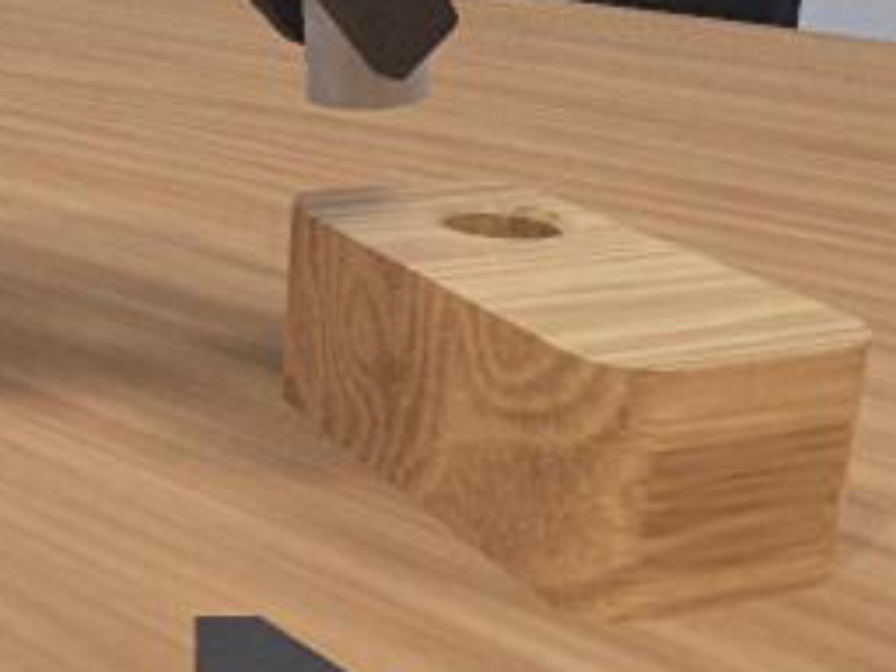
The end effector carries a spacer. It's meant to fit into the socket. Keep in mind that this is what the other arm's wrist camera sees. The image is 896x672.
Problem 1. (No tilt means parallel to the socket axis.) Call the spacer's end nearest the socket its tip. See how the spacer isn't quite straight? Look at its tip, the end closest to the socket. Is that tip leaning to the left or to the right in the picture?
Right
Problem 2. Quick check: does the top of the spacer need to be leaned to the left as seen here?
No.
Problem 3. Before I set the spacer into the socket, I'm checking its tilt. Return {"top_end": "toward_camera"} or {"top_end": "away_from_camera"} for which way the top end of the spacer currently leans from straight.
{"top_end": "toward_camera"}
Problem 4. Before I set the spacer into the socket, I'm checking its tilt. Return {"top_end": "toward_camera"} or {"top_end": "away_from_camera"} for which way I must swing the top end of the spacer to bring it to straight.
{"top_end": "away_from_camera"}
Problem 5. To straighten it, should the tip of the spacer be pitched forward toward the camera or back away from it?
The tip should be pitched forward toward the camera.
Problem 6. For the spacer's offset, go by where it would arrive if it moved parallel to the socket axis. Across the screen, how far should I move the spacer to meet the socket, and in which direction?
19.6 mm to the right
